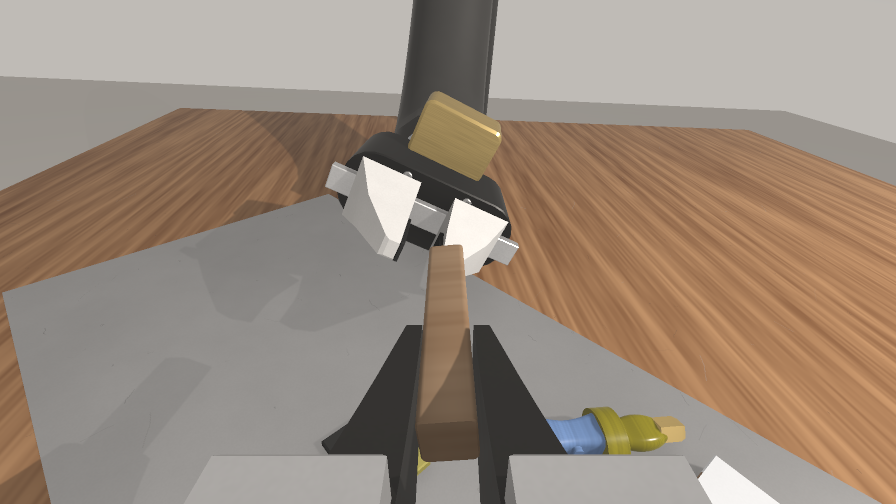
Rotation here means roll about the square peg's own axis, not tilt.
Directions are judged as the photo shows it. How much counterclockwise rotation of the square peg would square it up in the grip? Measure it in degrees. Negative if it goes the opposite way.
-5
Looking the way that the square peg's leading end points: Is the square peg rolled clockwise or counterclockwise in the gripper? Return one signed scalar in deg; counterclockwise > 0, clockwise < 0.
5
